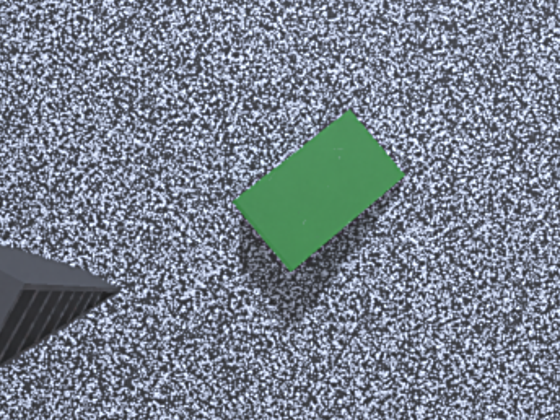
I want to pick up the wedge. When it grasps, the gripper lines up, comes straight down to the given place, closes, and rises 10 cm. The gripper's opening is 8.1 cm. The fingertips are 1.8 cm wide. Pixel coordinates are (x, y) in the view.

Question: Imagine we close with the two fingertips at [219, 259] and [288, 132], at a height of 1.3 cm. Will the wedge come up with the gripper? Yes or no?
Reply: No
